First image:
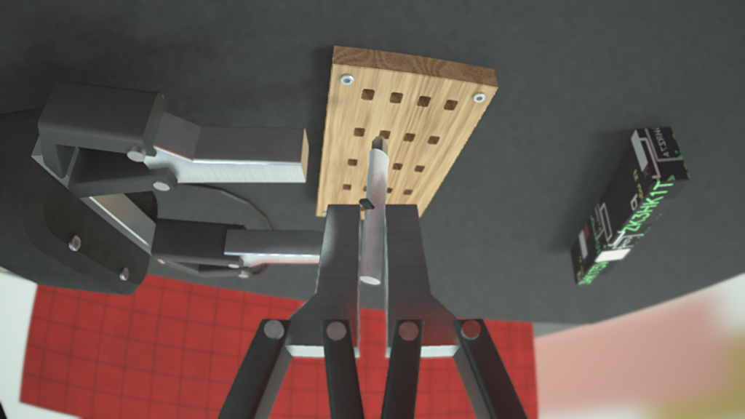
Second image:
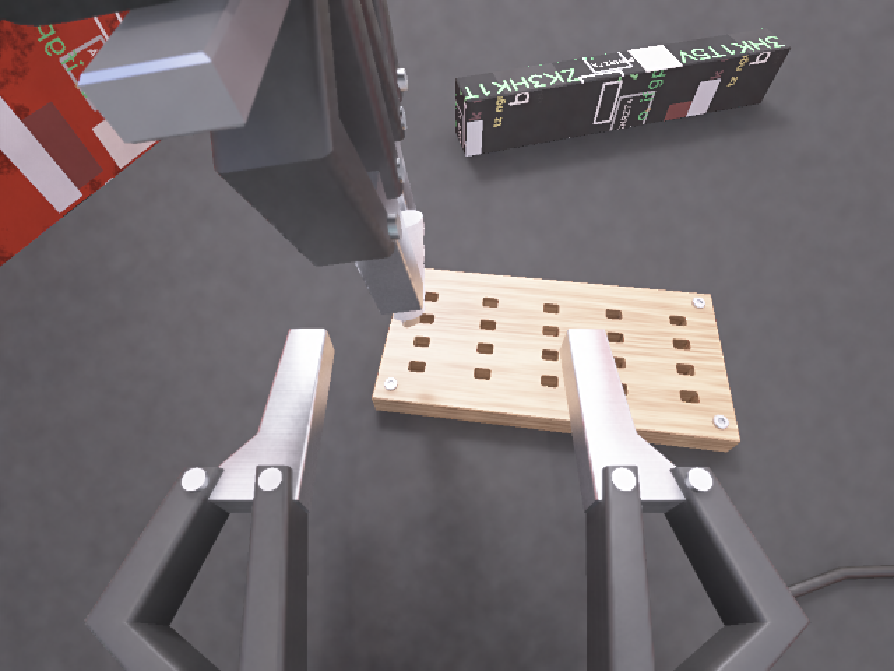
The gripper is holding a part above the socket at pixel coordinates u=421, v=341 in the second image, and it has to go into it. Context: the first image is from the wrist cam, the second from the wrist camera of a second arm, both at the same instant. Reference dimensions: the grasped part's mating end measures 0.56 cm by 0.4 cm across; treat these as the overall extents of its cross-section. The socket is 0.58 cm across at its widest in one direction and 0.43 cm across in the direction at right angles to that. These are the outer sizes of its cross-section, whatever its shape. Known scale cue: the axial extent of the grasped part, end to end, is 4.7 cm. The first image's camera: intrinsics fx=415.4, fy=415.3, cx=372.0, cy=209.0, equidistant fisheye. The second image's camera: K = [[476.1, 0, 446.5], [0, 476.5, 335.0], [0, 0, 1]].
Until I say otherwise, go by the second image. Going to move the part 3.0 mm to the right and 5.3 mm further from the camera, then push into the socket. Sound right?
No. Tilt the part's tail end 3° to the left and 4° further from the camera, pivoting on its tip. Twist it 30° clockwise, as seen from its tail end. Then make that move, and guide it straight in.

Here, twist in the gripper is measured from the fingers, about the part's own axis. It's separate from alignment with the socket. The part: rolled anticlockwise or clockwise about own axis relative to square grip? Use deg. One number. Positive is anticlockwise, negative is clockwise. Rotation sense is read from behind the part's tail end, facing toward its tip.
21
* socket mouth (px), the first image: (396, 98)
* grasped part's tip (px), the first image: (380, 138)
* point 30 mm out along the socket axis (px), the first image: (398, 169)
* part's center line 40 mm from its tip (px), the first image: (371, 258)
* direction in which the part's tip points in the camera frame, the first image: [0.07, -0.92, 0.39]
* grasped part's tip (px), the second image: (410, 323)
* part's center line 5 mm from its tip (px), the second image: (409, 315)
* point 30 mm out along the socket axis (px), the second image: (415, 288)
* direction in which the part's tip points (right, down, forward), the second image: [-0.03, 0.49, 0.87]
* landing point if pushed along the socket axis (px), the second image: (415, 355)
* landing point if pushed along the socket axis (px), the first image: (380, 93)

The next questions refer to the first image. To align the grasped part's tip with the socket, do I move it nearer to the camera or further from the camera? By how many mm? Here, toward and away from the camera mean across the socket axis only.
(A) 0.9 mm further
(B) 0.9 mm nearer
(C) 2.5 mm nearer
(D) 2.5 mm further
D

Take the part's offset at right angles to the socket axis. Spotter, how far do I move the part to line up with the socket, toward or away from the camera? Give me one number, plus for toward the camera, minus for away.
-2.5 mm
